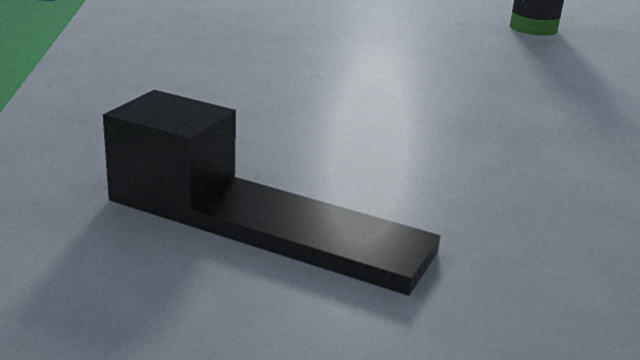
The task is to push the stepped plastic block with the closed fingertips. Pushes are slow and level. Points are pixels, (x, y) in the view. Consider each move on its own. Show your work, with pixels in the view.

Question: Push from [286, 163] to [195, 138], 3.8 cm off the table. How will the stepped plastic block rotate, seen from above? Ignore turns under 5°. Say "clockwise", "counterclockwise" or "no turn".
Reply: Center of mass: [214, 178]
The line of the push goes through the center of mass.
That leaves almost no lever to turn it.
Answer: no turn

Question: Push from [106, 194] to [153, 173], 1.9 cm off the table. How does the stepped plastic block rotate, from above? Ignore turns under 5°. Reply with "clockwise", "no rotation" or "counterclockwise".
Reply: Center of mass: [214, 178]
Looking along the push, its line passes 2.6 cm left of the center of mass.
Pushing on the left turns it clockwise.
Answer: clockwise

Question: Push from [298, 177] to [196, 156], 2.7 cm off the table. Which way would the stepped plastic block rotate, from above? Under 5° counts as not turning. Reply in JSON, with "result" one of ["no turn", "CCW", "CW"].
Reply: Center of mass: [214, 178]
Looking along the push, its line passes 0.3 cm right of the center of mass.
That leaves almost no lever to turn it.
Answer: {"result": "no turn"}
